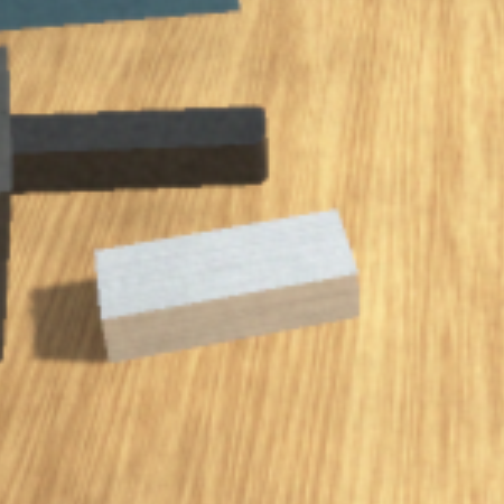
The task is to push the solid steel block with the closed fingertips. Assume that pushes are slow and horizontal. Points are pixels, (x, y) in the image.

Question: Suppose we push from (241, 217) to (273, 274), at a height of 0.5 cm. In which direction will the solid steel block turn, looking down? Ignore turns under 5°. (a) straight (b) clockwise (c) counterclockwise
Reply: b
